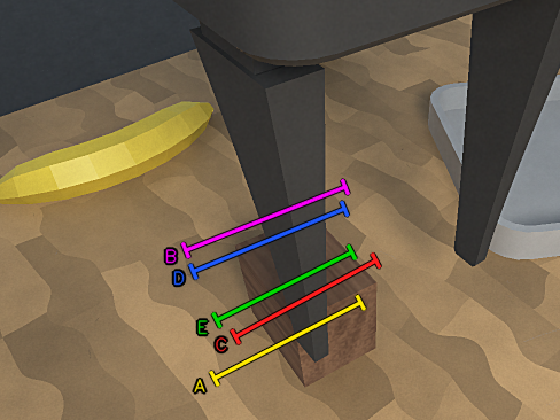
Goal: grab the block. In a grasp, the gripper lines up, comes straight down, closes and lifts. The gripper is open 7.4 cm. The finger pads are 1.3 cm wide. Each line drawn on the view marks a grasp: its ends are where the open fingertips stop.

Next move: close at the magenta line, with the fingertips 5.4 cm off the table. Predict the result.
The fingers miss it, and close on air.
